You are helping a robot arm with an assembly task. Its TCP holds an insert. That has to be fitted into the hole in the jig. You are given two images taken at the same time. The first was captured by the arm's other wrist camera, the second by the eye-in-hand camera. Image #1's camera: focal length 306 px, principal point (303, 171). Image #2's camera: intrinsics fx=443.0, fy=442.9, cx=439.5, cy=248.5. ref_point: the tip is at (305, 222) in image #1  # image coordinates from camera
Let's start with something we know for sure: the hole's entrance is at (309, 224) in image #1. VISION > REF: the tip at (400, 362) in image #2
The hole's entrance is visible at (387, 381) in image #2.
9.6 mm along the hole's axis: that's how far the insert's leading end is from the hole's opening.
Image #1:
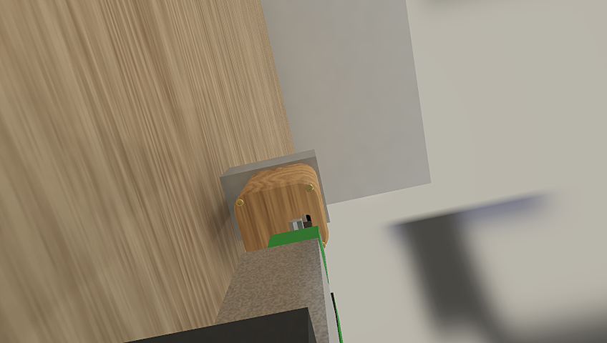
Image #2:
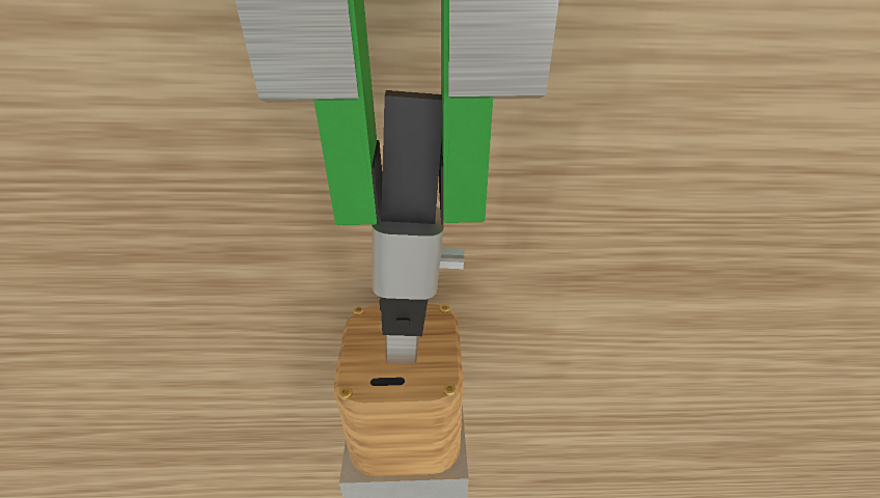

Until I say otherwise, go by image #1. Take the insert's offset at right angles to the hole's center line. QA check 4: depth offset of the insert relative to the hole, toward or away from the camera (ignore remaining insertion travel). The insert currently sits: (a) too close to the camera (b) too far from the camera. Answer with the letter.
a

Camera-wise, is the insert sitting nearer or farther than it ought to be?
nearer

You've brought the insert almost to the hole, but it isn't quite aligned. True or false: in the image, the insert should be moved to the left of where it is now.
False

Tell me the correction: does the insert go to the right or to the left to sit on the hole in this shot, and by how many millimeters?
To the right, 2 millimeters

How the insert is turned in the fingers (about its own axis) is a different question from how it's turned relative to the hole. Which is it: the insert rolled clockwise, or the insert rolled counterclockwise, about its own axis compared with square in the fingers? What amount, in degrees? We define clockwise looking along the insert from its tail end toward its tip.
0.0 degrees

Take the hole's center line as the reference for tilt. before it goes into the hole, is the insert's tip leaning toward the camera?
no

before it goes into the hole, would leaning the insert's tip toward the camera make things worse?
no

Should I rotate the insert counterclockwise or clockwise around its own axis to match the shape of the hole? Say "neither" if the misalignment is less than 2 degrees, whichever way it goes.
neither
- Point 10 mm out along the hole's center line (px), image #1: (309, 231)
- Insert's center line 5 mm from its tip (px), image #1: (305, 225)
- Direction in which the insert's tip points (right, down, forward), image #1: [0.02, -0.15, 0.99]
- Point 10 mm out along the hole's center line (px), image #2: (385, 363)
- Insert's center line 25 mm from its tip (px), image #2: (403, 311)
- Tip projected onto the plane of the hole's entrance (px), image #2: (402, 379)
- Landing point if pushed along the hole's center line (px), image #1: (305, 216)
